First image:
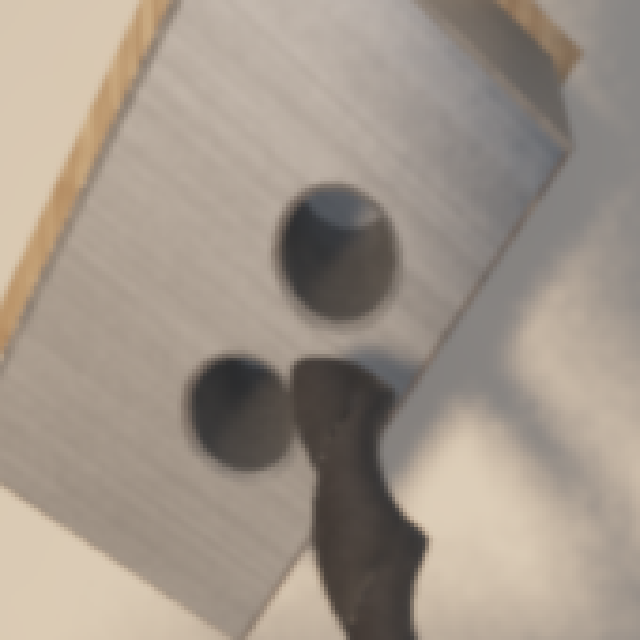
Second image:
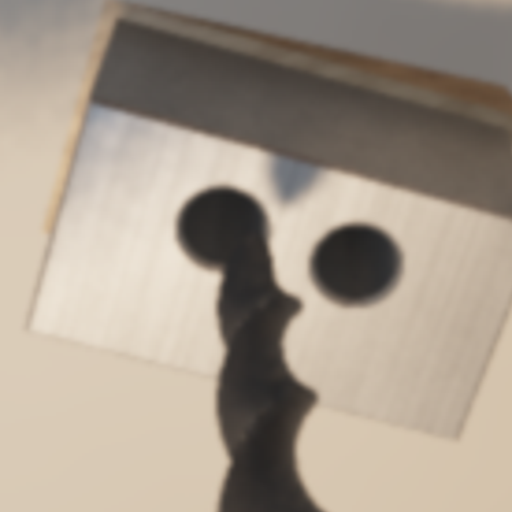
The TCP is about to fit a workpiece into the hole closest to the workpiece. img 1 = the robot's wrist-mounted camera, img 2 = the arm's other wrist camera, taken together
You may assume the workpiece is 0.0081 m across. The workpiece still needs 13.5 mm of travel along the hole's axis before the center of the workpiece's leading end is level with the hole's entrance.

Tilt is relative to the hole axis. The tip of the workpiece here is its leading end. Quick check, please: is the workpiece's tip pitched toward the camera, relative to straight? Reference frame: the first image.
Yes
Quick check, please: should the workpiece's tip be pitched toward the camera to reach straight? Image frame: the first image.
No
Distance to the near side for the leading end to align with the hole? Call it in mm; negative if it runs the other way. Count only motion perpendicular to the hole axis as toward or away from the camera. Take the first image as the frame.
+4.2
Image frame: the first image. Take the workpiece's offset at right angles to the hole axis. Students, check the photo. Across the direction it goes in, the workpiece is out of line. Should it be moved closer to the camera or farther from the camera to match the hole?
Closer
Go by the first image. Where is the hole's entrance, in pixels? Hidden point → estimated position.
[337, 260]
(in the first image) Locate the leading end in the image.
[341, 384]
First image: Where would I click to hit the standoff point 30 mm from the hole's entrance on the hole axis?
[324, 410]
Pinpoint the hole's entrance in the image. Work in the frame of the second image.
[223, 229]
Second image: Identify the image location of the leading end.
[256, 271]
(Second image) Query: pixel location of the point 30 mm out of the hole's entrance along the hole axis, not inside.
[209, 376]
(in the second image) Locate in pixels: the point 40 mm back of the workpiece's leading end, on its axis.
[272, 457]
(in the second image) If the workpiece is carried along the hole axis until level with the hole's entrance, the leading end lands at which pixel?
[259, 213]
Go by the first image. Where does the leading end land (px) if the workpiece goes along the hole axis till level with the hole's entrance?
[346, 320]
